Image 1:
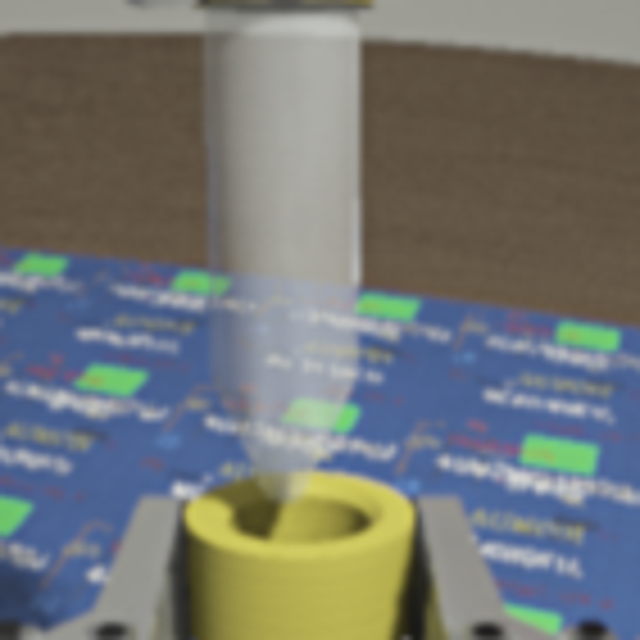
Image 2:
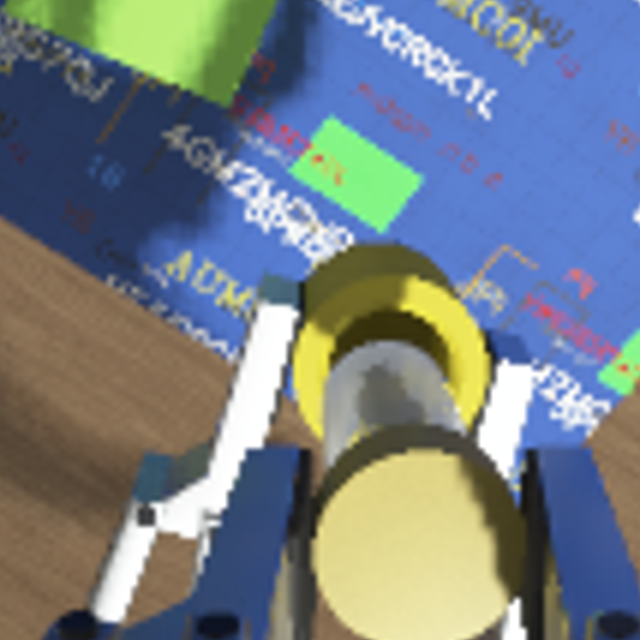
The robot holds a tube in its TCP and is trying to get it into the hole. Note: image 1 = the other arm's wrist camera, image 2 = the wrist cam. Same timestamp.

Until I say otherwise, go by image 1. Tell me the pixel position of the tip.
(284, 494)

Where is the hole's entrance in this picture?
(299, 510)

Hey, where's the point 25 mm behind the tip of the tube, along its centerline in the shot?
(283, 352)

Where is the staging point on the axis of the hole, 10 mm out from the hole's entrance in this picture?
(299, 455)

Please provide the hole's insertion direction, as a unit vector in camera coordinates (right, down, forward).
[0.00, 0.95, 0.32]

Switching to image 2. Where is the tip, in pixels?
(378, 375)

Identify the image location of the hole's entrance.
(390, 372)

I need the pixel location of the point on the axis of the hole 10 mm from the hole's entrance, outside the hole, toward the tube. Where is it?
(394, 385)

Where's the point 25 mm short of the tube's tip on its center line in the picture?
(386, 410)

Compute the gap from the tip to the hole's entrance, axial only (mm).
3.1 mm

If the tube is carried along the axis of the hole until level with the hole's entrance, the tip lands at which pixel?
(377, 371)

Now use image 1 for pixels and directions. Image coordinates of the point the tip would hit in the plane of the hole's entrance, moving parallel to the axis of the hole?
(284, 511)

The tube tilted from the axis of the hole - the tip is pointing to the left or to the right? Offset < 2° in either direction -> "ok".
ok

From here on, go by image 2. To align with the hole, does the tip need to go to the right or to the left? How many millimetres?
right, 2.6 mm

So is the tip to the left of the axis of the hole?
yes
